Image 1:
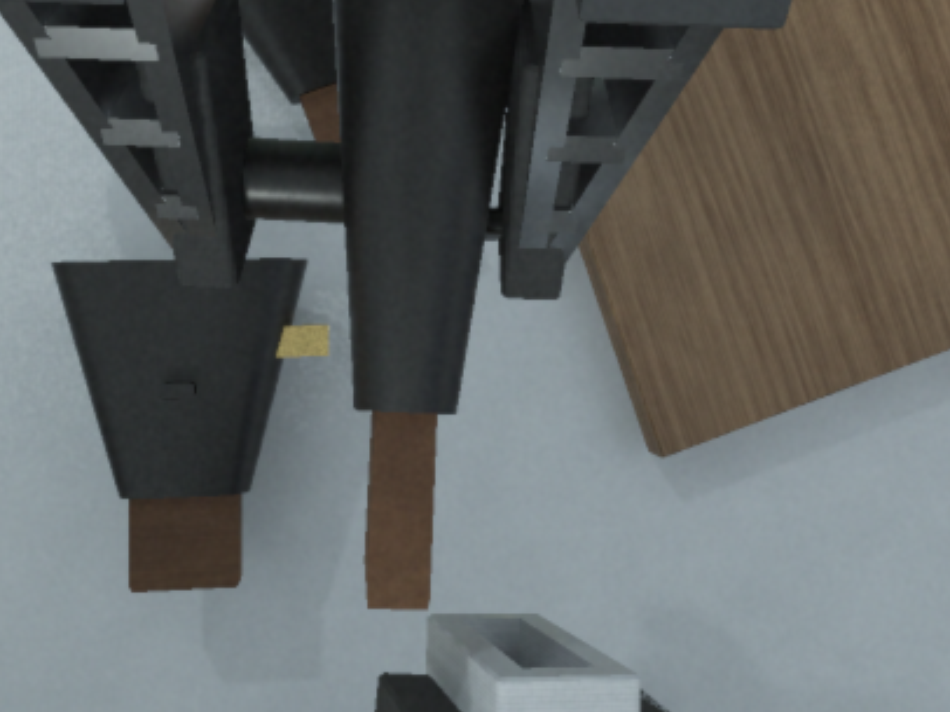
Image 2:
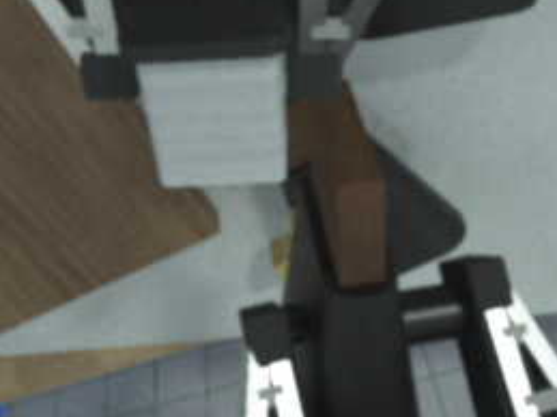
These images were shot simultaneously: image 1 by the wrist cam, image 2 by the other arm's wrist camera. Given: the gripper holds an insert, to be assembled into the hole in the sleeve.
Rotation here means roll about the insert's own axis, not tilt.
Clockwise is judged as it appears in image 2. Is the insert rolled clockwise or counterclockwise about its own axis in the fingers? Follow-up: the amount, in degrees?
5° clockwise
